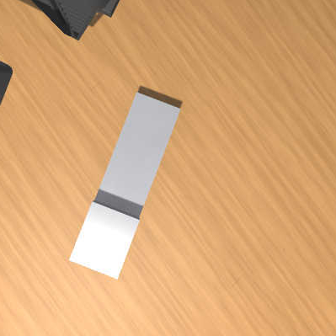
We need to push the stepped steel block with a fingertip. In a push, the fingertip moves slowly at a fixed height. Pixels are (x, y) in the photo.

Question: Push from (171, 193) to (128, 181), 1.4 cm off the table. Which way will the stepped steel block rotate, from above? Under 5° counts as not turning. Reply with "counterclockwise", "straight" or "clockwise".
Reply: counterclockwise

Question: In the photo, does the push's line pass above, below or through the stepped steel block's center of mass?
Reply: Above it

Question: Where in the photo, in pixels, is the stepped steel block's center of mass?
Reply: (121, 195)

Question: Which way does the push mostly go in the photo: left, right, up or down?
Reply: left
